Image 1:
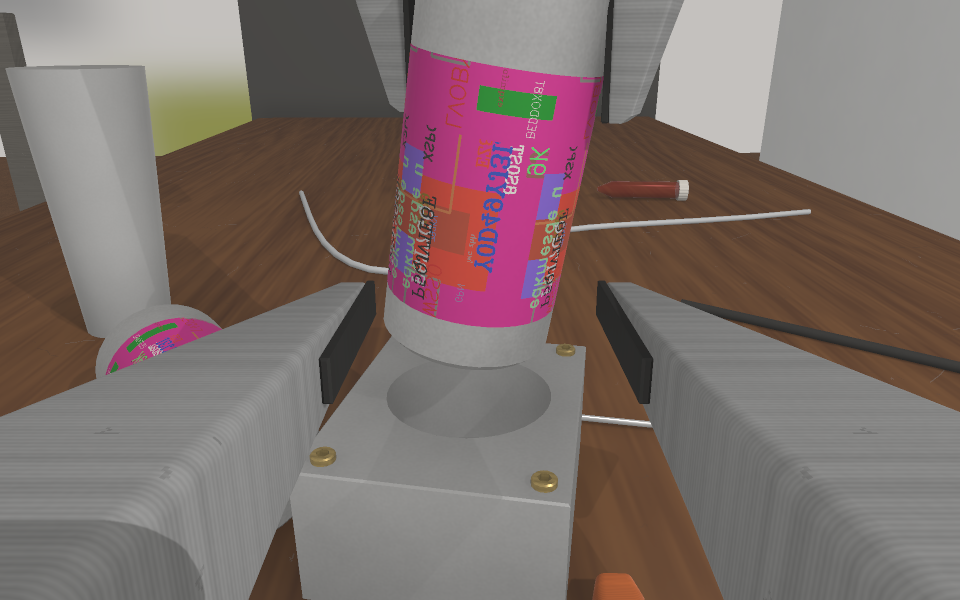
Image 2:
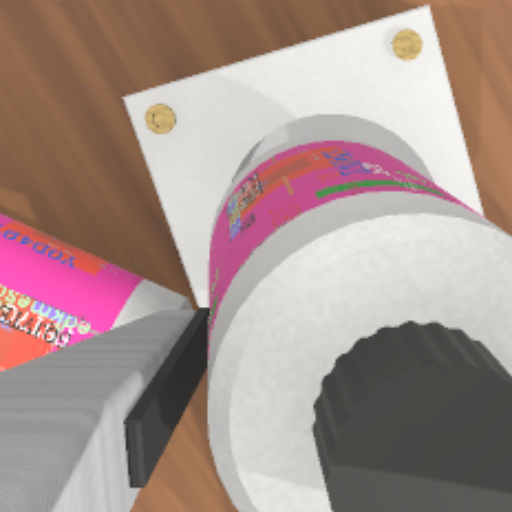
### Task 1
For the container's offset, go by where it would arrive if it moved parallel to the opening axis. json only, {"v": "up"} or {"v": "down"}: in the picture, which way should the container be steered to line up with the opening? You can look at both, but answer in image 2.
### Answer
{"v": "up"}
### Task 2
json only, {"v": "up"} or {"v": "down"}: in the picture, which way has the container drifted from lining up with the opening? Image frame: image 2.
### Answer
{"v": "down"}
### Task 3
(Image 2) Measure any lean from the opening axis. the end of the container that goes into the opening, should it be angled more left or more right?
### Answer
right
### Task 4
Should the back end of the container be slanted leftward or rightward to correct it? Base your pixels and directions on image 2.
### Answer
It should be slanted leftward.
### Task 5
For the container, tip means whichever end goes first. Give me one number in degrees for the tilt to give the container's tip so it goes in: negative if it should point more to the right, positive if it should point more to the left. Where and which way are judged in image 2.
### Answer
-10°
